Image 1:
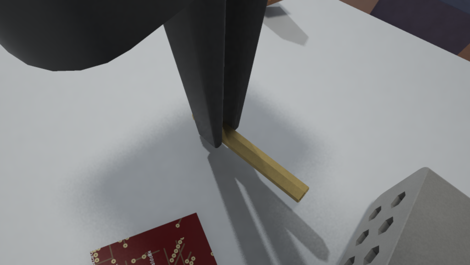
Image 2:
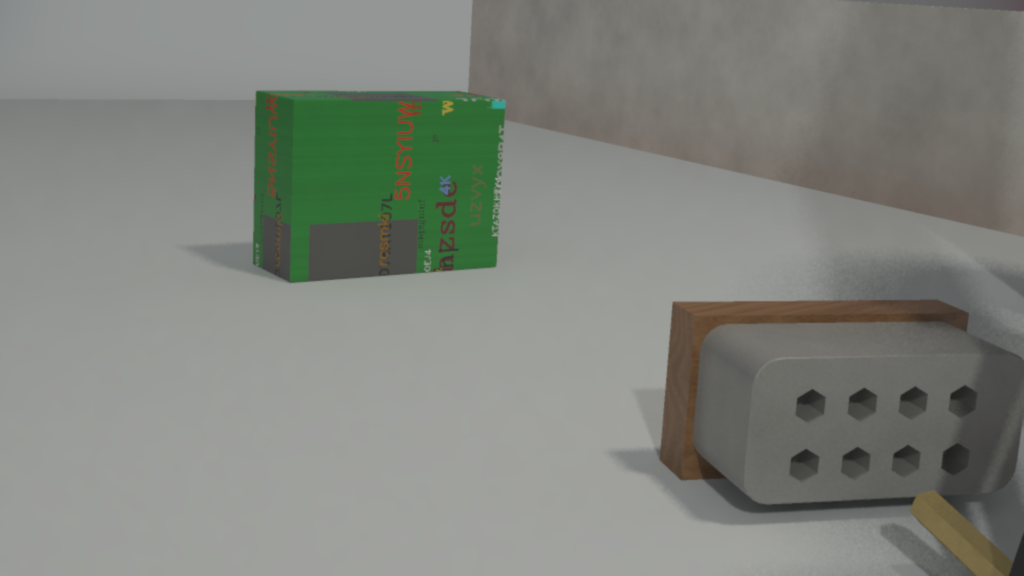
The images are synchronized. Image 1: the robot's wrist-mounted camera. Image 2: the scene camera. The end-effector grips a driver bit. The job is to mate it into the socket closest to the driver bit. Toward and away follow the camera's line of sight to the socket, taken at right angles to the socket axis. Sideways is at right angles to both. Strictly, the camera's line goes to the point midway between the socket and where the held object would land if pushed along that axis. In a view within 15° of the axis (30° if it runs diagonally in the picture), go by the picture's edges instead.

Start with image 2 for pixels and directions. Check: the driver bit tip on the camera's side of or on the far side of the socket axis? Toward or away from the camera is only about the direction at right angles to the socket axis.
Far side
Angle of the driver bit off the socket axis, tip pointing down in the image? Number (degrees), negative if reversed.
-6
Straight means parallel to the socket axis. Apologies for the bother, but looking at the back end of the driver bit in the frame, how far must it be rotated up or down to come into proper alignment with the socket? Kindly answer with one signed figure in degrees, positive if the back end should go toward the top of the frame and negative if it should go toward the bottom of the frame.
+6°
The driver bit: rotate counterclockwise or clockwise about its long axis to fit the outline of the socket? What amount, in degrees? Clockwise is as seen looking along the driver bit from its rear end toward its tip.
16 degrees counterclockwise
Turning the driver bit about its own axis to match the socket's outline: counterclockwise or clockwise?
Counterclockwise
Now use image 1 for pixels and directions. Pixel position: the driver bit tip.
[304, 195]
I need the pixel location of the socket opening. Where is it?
[362, 237]
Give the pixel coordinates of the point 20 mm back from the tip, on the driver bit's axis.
[269, 168]
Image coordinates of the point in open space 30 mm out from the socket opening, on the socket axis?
[307, 191]
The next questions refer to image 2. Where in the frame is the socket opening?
[855, 463]
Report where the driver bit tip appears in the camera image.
[925, 505]
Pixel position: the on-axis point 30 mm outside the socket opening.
[915, 504]
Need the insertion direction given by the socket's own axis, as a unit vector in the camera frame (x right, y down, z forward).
[-0.26, -0.22, 0.94]
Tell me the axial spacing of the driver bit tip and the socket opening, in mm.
30.1
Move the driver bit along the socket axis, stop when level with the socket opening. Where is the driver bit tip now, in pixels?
[864, 463]
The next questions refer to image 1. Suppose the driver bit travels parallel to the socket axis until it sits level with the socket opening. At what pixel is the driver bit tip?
[359, 242]
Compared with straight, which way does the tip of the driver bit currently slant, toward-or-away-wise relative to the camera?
Toward the camera
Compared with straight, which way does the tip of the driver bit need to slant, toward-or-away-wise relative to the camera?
Away from the camera
